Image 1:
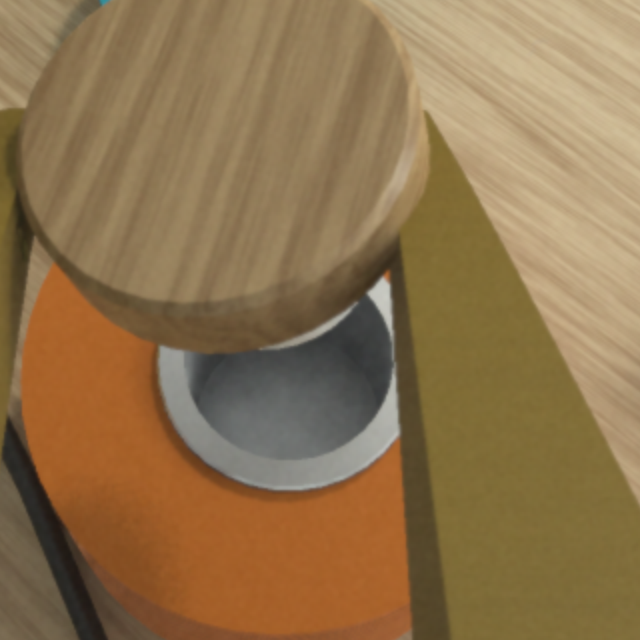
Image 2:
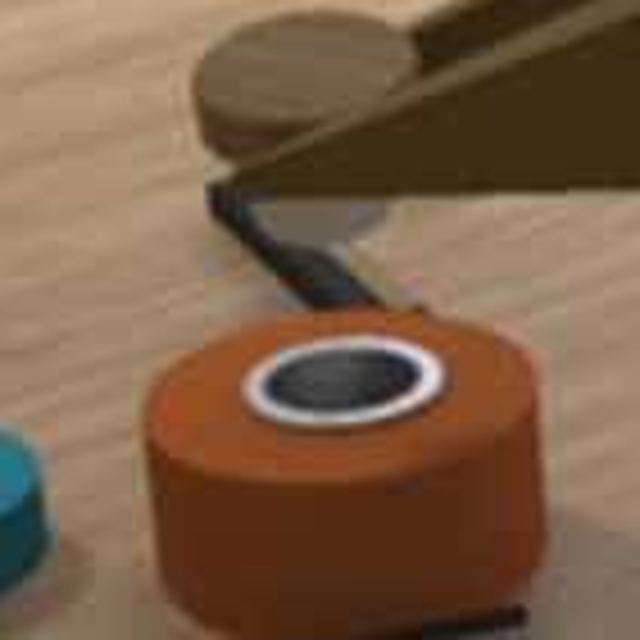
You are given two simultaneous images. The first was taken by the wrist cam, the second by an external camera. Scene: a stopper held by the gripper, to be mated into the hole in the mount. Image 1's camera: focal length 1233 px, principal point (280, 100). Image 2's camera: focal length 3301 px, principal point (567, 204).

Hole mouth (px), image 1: (288, 355)
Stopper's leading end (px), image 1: (272, 248)
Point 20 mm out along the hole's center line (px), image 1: (289, 299)
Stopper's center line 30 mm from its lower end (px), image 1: (212, 119)
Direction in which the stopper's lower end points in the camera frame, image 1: [0.19, 0.52, 0.83]
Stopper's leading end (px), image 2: (324, 208)
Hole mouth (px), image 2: (343, 379)
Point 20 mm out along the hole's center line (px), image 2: (334, 281)
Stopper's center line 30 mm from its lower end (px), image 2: (303, 67)
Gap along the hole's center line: 36 mm
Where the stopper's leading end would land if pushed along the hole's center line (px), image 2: (340, 384)
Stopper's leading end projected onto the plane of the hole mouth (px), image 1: (273, 355)
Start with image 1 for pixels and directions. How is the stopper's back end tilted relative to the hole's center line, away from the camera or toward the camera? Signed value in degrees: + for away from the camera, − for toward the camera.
0
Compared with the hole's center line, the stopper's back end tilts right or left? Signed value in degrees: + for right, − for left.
-11
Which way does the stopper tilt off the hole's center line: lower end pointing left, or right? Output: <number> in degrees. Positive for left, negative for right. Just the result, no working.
-11
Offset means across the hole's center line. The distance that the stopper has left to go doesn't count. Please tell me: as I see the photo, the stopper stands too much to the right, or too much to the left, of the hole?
Too much to the left
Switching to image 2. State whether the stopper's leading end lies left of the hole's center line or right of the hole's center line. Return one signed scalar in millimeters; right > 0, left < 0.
-1
